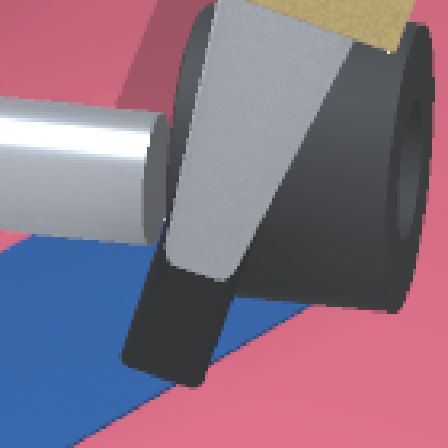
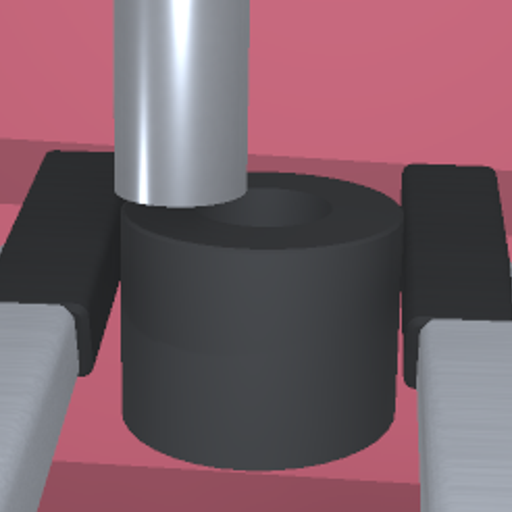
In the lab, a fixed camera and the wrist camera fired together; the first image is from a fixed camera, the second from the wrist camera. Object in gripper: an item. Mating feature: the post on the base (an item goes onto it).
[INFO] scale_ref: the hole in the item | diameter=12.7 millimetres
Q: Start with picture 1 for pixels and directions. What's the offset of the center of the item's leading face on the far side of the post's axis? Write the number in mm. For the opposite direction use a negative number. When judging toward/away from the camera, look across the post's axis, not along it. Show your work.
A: Picture 1: leading end at [196, 147], post at [156, 179]
Picture 2: leading end at [263, 206], post at [181, 188]
Let g be the gap along the axis, d the offset away from picture 1's camera, and s the offset downward in picture 1
s ≈ -3.1 mm
In picture 1 it looks 3.3 mm out along the axis: 0.98 g + 0.2 d = 3.3
In picture 2 it looks 7.5 mm across the axis (right is positive): 0.85 d - 0.52 s = 7.5
Solving: g = 2.0 mm, d = 6.9 mm
Answer: 6.9

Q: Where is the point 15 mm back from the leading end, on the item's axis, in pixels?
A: [359, 164]

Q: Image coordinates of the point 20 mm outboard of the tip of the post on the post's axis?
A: [378, 202]

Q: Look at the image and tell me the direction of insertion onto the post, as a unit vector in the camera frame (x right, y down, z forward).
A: [-0.99, -0.12, 0.12]

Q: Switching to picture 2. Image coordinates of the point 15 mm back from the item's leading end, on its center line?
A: [260, 359]

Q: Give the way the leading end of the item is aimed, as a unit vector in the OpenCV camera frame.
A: [0.03, -0.98, -0.21]

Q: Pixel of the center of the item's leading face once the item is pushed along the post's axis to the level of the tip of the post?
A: [264, 185]

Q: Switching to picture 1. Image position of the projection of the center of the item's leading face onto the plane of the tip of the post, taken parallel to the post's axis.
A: [175, 145]
